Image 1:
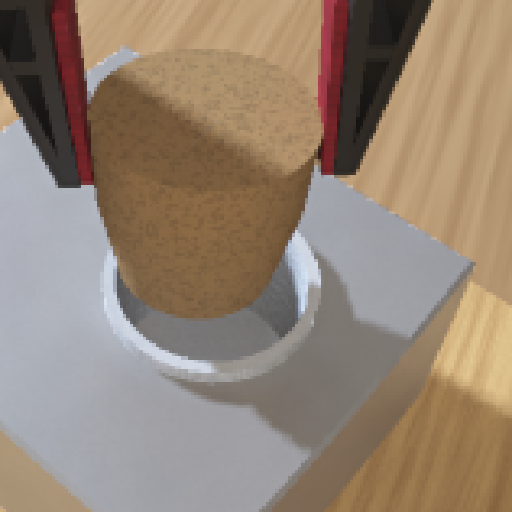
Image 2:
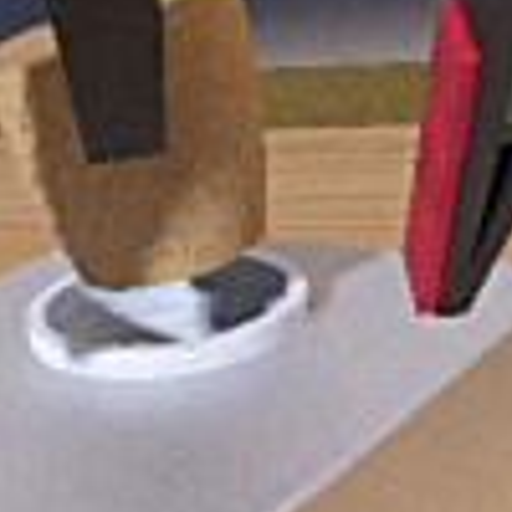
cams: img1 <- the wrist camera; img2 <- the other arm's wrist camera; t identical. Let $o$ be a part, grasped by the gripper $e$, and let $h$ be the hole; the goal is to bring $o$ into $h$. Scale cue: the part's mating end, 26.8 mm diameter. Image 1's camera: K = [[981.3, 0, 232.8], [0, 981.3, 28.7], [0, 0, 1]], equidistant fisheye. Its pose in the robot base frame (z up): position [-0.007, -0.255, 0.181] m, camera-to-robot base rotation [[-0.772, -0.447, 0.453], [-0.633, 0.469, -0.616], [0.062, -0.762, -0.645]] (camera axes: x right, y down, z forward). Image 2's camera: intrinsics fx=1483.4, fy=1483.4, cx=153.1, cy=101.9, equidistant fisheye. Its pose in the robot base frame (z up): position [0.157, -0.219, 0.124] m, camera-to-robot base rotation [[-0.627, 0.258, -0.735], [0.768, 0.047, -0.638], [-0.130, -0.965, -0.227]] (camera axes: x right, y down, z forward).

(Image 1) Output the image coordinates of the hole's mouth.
(212,278)
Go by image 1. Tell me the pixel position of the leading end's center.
(195,261)
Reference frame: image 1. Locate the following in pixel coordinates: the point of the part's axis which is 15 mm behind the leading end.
(201,179)
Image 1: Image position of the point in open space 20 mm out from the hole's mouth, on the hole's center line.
(219,188)
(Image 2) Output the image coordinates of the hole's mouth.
(165,296)
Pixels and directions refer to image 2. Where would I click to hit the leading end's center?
(173,249)
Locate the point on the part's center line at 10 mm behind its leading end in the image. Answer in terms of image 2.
(148,163)
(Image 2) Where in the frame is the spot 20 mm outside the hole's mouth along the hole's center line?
(141,122)
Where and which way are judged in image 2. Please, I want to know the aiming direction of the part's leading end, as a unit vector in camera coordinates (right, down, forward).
[0.27, 0.94, 0.21]
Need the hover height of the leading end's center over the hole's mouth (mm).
6.2
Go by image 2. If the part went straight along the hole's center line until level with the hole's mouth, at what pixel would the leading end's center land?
(180,302)
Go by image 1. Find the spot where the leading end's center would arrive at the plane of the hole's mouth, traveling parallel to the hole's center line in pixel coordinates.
(194,286)
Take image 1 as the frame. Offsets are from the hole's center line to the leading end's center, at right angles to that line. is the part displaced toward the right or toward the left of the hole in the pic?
toward the left
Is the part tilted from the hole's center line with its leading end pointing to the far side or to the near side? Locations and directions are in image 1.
Near side
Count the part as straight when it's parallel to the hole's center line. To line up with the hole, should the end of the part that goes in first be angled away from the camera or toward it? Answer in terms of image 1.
away
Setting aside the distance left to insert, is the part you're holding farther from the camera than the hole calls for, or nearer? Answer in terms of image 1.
Nearer
